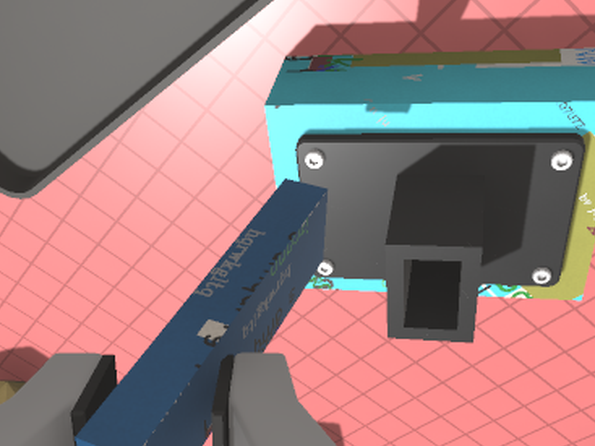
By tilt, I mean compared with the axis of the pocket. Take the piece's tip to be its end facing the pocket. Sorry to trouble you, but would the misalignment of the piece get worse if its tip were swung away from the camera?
Yes

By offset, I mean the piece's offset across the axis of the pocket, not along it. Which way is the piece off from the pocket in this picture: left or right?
left

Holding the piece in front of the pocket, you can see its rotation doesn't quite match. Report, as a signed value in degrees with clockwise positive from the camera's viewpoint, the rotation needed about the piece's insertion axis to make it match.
-7 degrees

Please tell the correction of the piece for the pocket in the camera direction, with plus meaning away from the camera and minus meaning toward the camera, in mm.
+24 mm

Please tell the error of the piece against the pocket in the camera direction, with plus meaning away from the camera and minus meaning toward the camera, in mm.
-24 mm

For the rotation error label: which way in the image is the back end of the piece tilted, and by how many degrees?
Left, 12°
